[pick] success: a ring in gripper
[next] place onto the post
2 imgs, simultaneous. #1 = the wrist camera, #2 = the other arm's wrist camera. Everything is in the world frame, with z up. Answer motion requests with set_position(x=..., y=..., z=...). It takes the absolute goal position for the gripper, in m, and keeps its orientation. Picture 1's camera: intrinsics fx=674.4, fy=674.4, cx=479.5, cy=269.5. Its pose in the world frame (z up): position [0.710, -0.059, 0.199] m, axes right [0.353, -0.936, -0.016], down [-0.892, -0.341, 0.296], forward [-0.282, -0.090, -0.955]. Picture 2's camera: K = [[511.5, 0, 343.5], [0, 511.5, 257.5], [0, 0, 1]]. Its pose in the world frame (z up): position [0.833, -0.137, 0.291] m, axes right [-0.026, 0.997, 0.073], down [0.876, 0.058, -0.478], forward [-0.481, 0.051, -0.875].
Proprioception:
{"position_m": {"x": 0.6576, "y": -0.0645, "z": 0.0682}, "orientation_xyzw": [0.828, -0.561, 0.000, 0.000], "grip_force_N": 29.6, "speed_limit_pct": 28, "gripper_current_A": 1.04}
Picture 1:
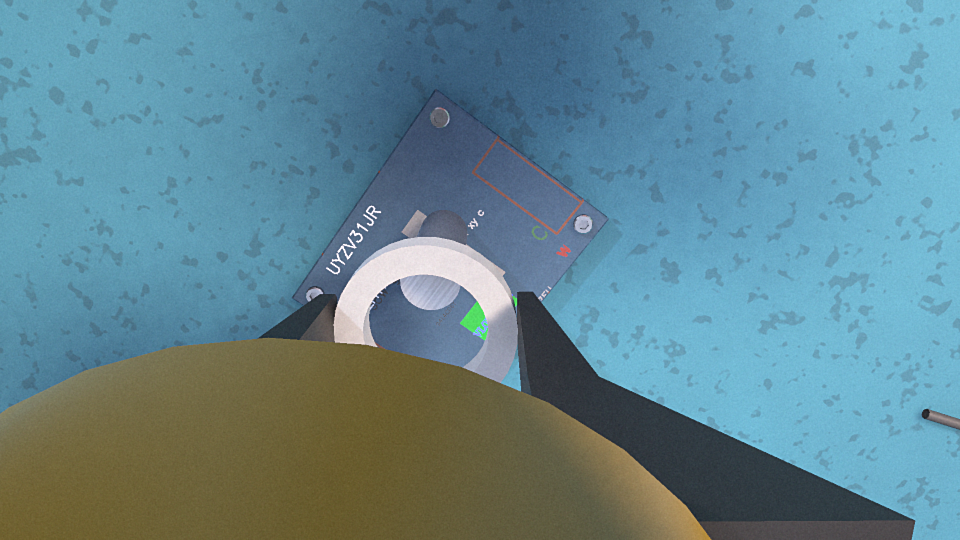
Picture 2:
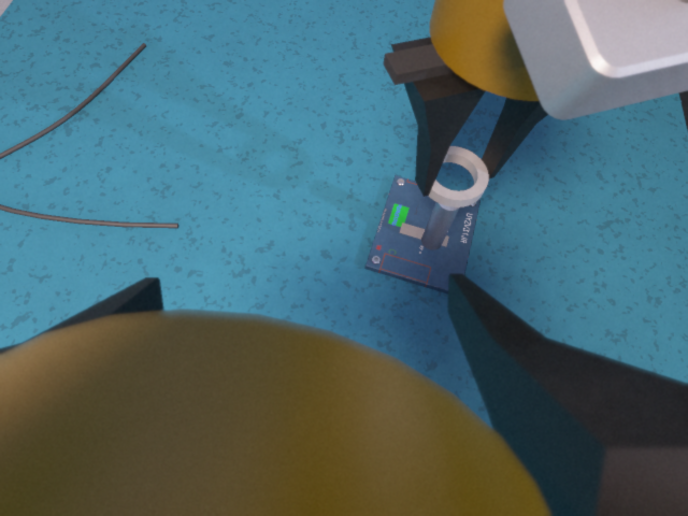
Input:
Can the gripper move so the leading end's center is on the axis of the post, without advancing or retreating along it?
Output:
set_position(x=0.6611, y=-0.0623, z=0.0682)
